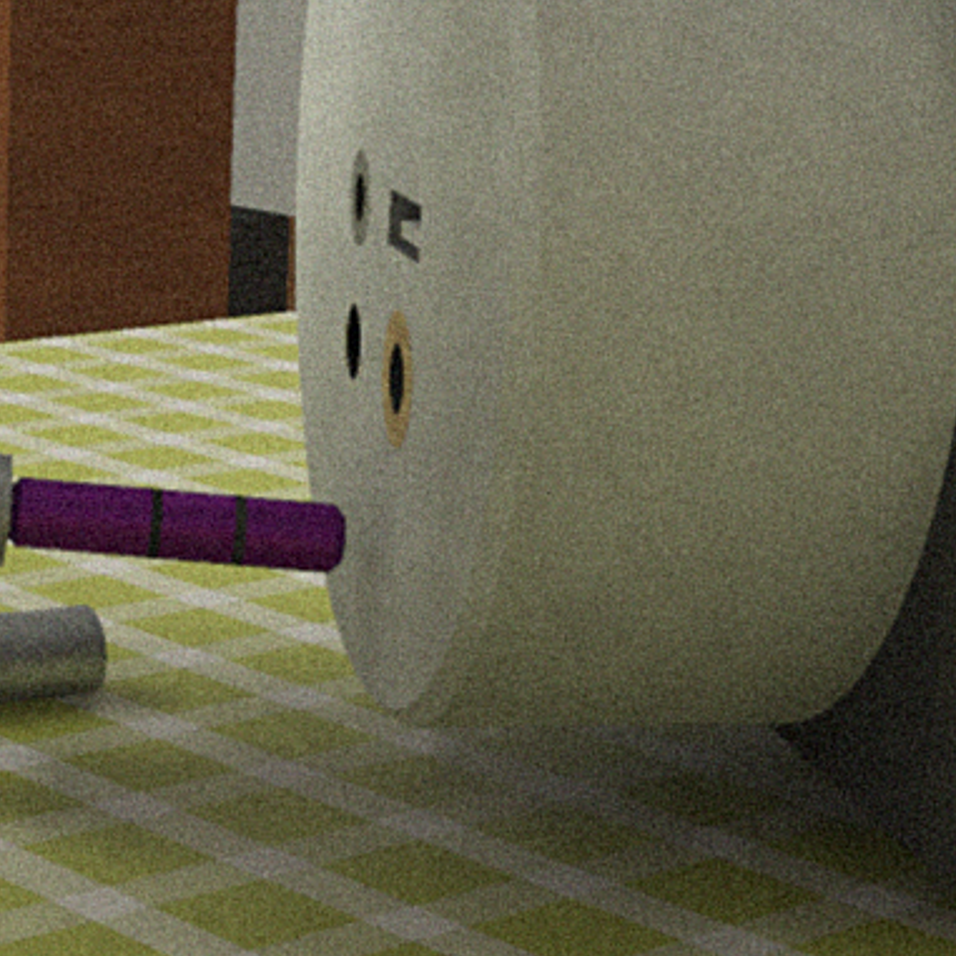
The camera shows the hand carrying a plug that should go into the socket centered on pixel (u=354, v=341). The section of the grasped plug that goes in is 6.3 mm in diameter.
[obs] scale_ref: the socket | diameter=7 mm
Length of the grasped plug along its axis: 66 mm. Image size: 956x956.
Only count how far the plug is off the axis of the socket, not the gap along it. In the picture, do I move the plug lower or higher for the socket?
Move it higher in the picture.
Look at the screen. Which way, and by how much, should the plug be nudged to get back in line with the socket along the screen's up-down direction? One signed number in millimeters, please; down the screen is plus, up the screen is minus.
-17.8 mm
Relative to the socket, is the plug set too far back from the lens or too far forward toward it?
Too far forward toward the lens, 5.9 mm.
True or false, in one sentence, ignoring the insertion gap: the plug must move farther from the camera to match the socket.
True, it must move farther from the camera.
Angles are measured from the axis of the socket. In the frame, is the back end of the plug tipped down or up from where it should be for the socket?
up
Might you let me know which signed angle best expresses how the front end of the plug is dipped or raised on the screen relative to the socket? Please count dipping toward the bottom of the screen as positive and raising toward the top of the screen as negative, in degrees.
+5.0°
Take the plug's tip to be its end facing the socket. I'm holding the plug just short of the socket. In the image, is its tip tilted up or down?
Down
